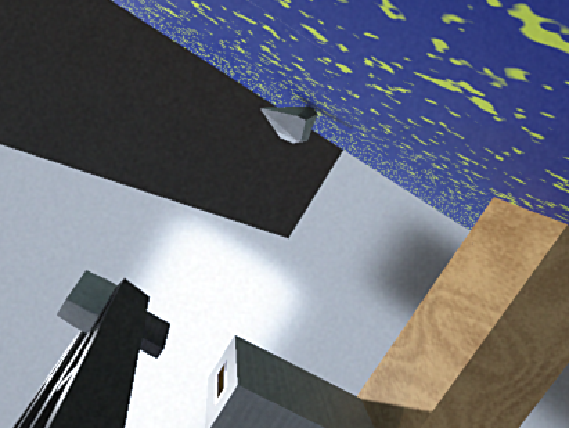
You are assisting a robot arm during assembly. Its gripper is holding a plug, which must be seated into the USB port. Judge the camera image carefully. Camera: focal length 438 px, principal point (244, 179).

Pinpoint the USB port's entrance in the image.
(221, 380)

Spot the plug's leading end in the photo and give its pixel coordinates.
(164, 340)

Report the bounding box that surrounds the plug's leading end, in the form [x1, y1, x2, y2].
[157, 323, 171, 360]

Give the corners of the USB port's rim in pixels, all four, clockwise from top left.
(224, 362), (225, 388), (216, 401), (217, 374)

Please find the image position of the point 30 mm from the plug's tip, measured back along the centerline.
(73, 292)

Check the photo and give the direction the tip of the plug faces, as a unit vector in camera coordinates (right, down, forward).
[0.84, 0.52, 0.16]

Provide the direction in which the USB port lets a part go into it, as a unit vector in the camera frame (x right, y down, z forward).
[0.86, 0.49, 0.14]

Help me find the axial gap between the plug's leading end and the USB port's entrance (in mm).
20.6 mm

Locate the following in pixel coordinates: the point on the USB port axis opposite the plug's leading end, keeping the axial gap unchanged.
(159, 351)

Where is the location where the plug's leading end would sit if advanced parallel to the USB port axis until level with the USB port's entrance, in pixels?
(224, 370)

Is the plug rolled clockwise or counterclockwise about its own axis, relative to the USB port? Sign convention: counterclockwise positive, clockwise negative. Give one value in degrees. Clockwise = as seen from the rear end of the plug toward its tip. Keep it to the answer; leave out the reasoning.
-7

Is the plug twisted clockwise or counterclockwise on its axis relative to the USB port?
clockwise

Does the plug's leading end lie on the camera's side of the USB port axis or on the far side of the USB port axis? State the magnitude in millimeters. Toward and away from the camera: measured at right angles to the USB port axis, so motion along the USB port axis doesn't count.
far side, 0.6 mm

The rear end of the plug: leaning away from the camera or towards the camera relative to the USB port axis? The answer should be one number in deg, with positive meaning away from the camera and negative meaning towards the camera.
-2

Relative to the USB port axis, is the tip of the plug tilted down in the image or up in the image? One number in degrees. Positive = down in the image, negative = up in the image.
2

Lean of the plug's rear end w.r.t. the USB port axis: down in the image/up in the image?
up

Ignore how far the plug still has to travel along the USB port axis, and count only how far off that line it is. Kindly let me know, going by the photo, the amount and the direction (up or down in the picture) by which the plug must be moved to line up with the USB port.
Down, 3.0 mm
